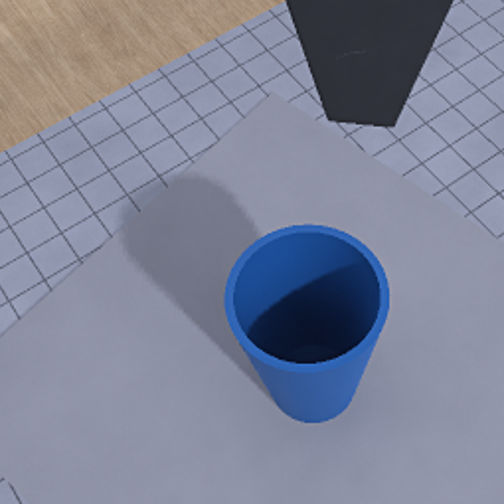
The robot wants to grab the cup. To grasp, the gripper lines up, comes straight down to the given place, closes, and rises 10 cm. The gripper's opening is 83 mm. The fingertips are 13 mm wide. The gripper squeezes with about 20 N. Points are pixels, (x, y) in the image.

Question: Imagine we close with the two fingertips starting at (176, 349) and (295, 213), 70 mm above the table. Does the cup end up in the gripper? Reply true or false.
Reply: false
